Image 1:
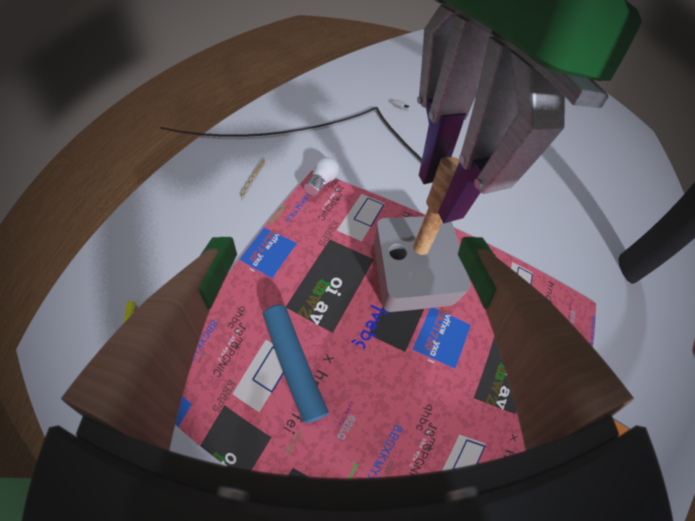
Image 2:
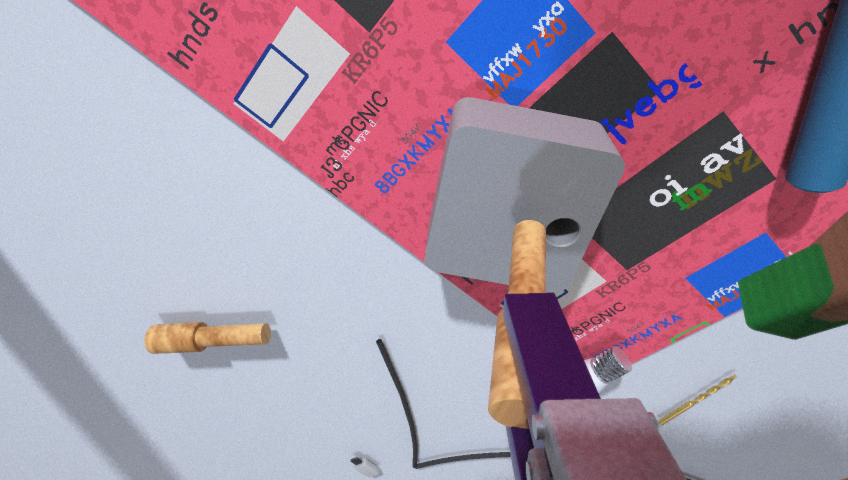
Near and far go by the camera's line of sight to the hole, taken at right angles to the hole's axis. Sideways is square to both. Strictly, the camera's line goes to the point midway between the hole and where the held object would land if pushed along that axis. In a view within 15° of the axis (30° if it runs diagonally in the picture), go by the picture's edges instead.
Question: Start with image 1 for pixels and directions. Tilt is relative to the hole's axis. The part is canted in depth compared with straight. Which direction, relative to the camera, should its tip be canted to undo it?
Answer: Away from the camera

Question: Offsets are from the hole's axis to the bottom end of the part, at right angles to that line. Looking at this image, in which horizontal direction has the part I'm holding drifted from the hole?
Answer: To the right.

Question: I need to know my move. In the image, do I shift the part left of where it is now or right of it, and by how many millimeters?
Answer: Left of it, 16.2 mm

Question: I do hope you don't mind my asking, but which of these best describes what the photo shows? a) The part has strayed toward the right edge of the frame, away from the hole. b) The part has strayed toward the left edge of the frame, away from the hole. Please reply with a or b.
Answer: a
